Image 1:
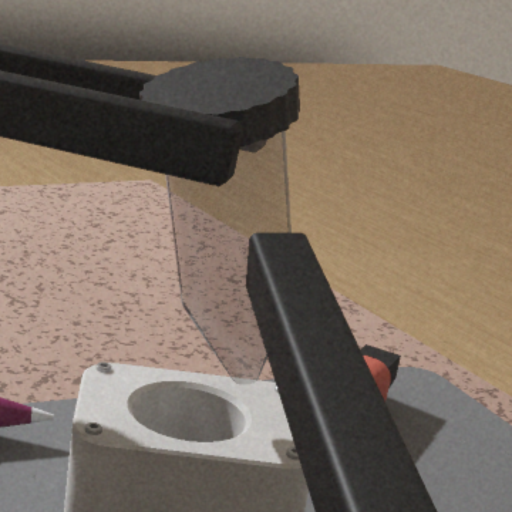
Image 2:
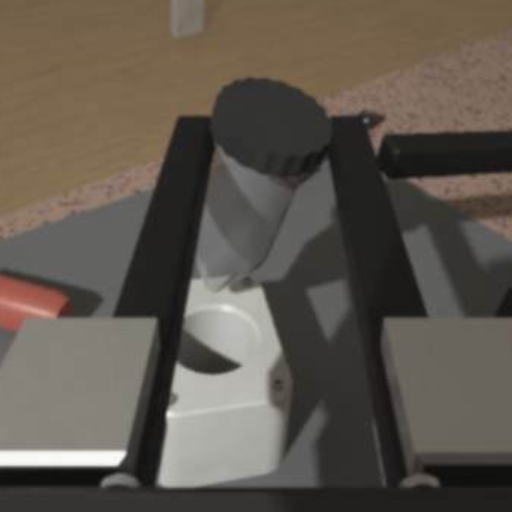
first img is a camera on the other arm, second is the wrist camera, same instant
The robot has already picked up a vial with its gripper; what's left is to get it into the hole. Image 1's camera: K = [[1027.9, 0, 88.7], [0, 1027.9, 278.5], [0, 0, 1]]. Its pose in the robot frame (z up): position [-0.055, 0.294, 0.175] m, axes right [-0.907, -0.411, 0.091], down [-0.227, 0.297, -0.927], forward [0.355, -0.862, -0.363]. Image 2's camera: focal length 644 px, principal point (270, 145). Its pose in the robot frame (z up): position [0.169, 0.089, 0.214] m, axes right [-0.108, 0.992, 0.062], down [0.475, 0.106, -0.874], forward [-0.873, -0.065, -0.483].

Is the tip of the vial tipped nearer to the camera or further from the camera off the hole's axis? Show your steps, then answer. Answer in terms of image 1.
If it were straight, the vial would be seen about 64° from end-on
It's seen about 54° from end-on
Its upper end leans 64 - 54 = 10° nearer to the camera, so its tip points further from the camera
Final answer: Further
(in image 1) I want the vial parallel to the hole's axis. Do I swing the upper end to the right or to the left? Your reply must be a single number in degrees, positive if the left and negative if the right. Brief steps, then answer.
Tip at (245, 376)
50 mm back along its center line: (228, 201)
If it were straight, that would be at (276, 188)
The difference has a component of 45.0 px to the left
At about 4.33 px/mm, that's 45.0 / 4.33 = 10.4 mm
Its upper end leans asin(10.4 / 50) = 12° that way, so its tip points to the right
Final answer: -12
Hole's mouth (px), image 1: (189, 409)
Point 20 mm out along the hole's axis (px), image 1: (199, 340)
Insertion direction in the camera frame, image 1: [-0.09, 0.93, 0.36]
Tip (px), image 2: (213, 284)
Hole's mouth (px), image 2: (213, 337)
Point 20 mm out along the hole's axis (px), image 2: (214, 293)
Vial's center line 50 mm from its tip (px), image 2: (249, 185)
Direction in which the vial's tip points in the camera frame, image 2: [-0.27, 0.74, 0.62]
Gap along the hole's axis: 12.2 mm
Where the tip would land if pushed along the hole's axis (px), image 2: (213, 310)
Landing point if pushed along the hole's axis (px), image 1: (238, 419)
